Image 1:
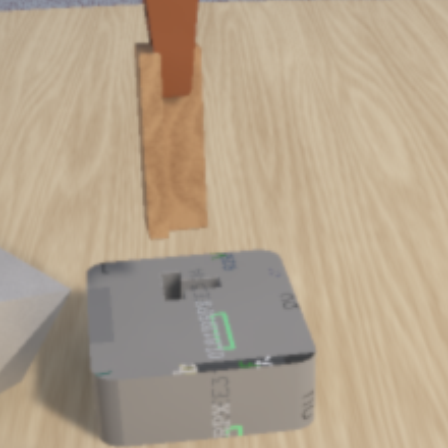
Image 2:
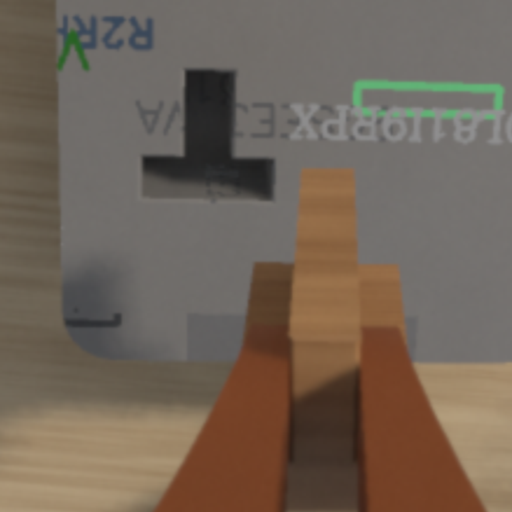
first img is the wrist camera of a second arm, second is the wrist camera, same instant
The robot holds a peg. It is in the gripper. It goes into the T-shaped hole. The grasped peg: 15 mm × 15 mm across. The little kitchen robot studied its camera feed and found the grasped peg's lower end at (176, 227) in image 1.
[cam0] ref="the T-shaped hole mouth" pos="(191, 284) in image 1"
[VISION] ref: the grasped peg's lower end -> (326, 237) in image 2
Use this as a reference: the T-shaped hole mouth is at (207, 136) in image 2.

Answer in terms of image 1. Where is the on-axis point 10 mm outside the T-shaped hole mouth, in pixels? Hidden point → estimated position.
(189, 251)
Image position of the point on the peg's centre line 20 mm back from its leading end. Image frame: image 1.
(172, 150)
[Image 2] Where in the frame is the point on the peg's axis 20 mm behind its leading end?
(325, 307)
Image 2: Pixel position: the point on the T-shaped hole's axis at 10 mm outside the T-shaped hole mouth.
(209, 161)
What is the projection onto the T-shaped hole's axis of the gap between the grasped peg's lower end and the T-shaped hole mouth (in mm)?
23 mm
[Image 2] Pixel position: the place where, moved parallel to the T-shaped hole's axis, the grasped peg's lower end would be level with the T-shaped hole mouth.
(309, 173)
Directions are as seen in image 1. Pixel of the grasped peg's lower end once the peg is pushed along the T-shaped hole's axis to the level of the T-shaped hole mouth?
(180, 307)
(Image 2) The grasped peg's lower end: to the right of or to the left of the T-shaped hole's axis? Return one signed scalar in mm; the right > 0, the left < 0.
11
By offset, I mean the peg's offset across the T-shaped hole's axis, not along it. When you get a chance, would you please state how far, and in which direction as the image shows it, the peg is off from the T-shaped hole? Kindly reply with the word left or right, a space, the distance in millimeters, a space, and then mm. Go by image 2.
right 11 mm
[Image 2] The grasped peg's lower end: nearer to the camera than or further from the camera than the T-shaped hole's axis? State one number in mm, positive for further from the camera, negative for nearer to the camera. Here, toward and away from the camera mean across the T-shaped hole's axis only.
6
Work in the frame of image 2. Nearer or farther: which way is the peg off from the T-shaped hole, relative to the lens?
Farther
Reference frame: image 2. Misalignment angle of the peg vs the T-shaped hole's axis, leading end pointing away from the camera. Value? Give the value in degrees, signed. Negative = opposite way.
1.4
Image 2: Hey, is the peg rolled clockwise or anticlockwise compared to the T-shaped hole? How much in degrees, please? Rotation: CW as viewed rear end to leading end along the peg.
Anticlockwise, 1.8°
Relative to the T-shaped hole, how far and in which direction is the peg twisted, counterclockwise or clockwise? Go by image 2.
It's twisted 1.8° counterclockwise.
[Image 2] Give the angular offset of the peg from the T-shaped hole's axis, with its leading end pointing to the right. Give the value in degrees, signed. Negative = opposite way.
5.3
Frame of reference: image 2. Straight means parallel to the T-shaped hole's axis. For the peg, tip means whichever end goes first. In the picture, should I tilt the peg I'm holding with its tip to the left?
Yes
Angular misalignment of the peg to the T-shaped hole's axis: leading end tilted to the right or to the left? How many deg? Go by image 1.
Right, 0.2°
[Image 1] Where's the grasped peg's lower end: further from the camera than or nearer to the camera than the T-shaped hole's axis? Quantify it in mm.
Nearer, 12 mm
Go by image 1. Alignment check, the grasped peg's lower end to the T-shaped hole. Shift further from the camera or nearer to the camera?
Further
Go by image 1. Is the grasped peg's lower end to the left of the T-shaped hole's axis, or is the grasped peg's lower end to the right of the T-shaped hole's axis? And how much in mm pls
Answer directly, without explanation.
Left, 3 mm
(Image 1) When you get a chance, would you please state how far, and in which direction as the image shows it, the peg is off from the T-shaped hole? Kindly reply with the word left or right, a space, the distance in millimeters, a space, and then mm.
left 3 mm
